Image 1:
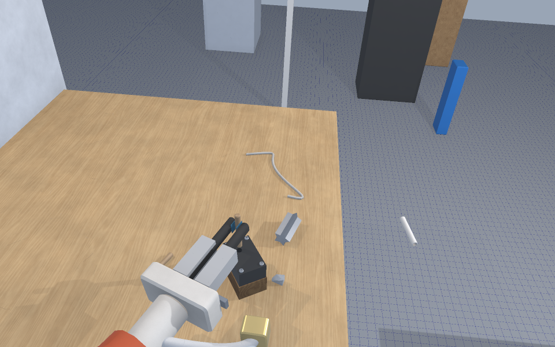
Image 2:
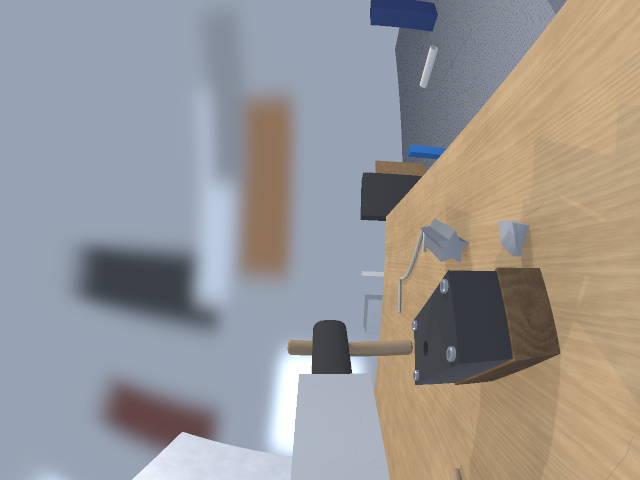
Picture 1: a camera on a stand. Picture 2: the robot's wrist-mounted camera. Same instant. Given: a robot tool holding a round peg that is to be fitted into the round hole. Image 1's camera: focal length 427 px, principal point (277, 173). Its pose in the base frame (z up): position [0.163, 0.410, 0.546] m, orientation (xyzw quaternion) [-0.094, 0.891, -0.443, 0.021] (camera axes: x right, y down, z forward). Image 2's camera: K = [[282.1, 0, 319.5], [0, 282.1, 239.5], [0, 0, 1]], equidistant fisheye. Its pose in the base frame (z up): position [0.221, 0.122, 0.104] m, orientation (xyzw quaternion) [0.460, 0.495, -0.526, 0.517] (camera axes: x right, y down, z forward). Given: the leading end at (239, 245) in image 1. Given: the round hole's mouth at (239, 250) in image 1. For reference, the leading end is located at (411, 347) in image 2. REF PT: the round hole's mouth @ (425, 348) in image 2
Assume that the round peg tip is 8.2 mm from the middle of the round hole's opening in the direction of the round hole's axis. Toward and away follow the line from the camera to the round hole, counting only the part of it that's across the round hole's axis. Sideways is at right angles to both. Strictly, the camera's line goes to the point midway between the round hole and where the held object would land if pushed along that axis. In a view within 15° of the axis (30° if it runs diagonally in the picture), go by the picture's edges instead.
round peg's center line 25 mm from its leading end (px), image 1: (238, 234)
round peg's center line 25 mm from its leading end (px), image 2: (367, 348)
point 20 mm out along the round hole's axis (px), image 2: (390, 348)
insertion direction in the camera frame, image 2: [1.00, 0.05, -0.09]
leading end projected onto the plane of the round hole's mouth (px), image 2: (424, 347)
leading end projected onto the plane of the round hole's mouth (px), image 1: (239, 249)
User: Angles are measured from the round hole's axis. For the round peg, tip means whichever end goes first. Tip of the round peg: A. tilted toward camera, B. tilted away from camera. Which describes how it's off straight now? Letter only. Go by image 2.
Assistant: B
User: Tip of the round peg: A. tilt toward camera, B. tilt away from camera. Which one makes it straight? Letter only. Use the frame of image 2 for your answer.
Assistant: A
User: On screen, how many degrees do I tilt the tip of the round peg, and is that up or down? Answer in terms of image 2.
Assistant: 3°, down
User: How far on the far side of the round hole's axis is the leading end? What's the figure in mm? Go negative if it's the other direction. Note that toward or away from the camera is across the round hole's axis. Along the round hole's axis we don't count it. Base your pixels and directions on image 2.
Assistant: 1
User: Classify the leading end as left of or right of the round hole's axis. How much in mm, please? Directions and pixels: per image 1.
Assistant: 1 mm right
